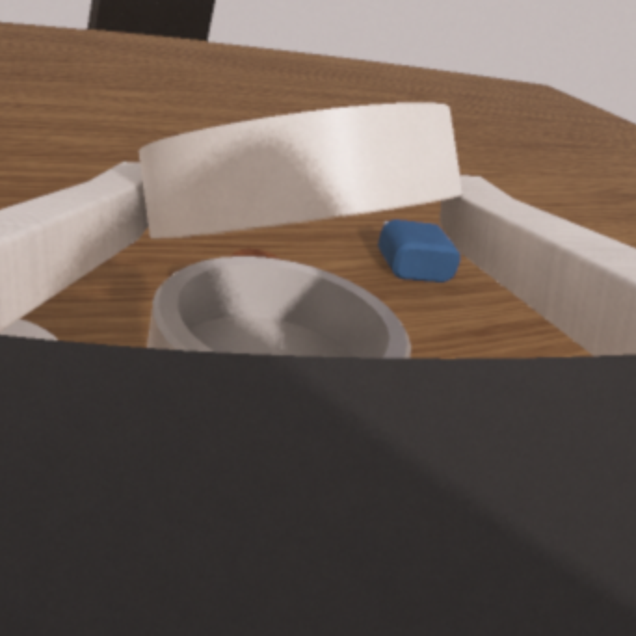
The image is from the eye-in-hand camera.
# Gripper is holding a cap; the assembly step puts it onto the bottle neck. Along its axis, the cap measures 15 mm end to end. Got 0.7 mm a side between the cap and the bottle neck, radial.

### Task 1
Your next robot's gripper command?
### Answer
Tilt the cap's tail end 21 degrees right and 20 degrees closer to the camera, pivoting on its bottom. Then push it straight on.

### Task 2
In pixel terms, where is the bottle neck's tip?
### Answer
(284, 315)

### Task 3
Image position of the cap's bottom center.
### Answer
(306, 217)

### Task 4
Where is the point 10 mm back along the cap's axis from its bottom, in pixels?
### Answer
(298, 158)

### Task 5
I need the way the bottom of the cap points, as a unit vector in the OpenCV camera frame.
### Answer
[0.14, 0.99, -0.05]

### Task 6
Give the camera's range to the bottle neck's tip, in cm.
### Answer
13.4 cm

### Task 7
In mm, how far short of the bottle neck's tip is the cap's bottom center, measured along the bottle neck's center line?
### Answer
19.3 mm

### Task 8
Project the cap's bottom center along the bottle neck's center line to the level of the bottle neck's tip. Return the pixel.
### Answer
(284, 315)

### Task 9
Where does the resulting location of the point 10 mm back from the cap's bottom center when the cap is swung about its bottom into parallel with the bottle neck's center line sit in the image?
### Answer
(319, 161)
